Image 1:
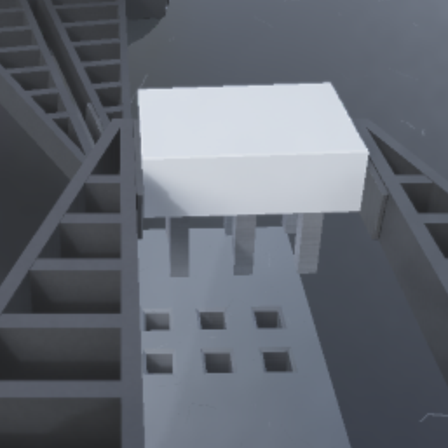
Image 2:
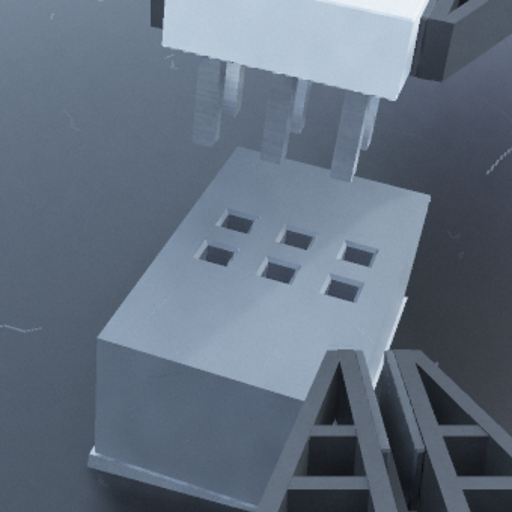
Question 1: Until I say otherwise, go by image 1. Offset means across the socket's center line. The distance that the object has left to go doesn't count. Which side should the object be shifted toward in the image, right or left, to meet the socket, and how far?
Left, 3.6 mm
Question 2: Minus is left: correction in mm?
-3.6 mm
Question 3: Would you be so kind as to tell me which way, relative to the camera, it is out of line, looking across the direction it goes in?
Away from the camera
